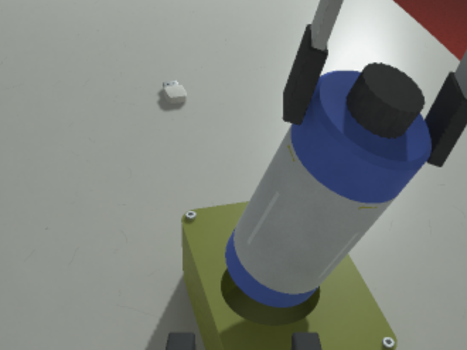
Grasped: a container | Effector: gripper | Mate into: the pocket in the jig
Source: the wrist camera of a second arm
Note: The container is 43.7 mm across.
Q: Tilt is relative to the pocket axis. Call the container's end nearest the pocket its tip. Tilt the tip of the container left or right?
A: Right

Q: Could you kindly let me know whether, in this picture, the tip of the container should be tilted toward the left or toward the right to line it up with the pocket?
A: The tip should be tilted toward the right.

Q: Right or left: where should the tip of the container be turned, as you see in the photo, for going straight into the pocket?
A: right

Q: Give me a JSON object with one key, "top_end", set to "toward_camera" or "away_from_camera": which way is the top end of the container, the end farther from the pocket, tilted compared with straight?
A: {"top_end": "toward_camera"}

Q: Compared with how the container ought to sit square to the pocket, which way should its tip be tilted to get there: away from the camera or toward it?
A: Toward it

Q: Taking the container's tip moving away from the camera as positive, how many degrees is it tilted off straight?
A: 11.3°
